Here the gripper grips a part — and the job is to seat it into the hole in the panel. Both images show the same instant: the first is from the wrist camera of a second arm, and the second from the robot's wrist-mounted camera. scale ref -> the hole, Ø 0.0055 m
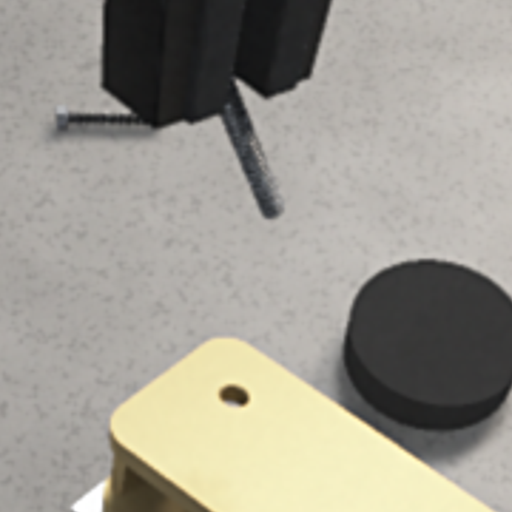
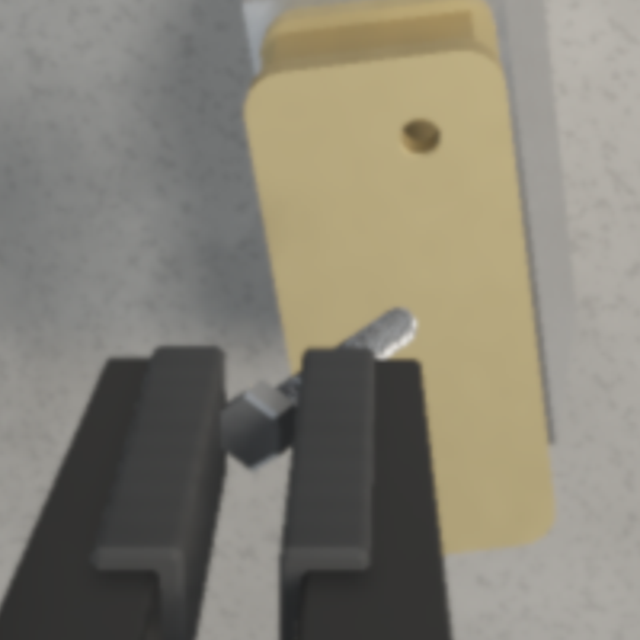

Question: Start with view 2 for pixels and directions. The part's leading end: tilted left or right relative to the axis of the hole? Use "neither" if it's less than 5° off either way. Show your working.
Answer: Leading end at (401, 324)
30 mm back along its center line: (255, 426)
If it were straight, that would be at (400, 528)
The difference has a component of 144.8 px left
At about 11.36 px/mm, that's 144.8 / 11.36 = 12.7 mm
Its back end leans asin(12.7 / 30) = 25° that way, so its leading end points right
So: Right
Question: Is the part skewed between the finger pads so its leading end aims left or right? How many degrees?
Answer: 26° right
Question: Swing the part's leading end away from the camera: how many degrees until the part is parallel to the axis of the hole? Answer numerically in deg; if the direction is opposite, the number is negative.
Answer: -17
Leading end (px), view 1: (273, 210)
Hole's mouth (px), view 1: (234, 395)
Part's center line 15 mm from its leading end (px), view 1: (242, 135)
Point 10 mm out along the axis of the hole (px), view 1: (243, 358)
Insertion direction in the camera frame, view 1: [-0.21, 0.62, 0.76]
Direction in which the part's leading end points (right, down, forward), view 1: [0.28, 0.49, 0.82]
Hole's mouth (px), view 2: (419, 138)
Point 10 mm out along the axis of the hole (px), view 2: (420, 172)
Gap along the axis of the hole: 43.7 mm
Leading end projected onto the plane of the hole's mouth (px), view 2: (401, 140)
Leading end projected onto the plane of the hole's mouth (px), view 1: (225, 402)
